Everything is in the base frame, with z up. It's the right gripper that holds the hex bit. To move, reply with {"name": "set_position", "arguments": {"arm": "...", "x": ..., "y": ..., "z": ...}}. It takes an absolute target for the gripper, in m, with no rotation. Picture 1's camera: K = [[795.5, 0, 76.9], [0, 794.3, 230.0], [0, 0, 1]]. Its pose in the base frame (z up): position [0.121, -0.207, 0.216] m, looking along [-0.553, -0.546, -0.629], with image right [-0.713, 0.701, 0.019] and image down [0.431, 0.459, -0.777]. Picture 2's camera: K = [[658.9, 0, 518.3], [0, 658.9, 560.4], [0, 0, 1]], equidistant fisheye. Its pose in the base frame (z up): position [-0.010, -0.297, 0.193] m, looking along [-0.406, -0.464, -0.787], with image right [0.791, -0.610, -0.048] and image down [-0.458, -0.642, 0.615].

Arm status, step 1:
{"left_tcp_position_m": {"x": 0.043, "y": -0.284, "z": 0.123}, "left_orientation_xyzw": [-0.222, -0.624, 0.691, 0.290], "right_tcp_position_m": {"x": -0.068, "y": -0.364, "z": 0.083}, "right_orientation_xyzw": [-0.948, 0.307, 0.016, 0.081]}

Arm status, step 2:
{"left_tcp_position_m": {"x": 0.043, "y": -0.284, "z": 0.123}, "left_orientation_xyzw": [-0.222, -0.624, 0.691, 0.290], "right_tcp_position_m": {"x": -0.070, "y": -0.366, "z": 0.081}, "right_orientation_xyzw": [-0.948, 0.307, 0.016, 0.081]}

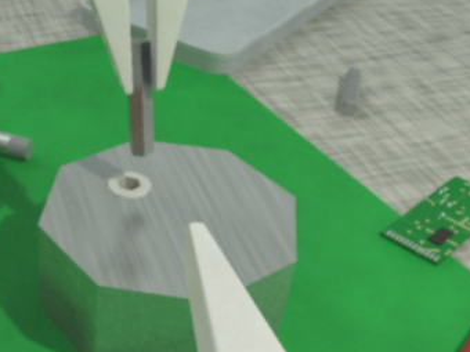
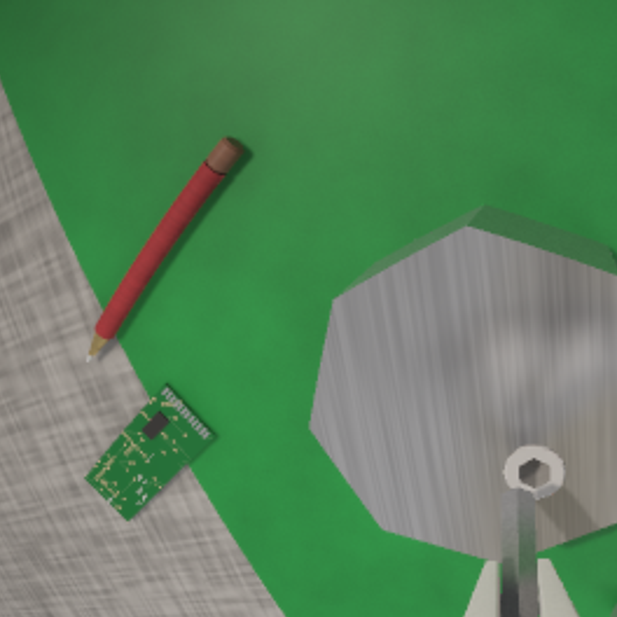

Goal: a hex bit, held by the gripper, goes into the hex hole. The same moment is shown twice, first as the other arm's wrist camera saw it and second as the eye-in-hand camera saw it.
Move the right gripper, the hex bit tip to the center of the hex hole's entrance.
{"name": "set_position", "arguments": {"arm": "right", "x": -0.068, "y": -0.369, "z": 0.067}}
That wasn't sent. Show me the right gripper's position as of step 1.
{"x": -0.068, "y": -0.364, "z": 0.083}
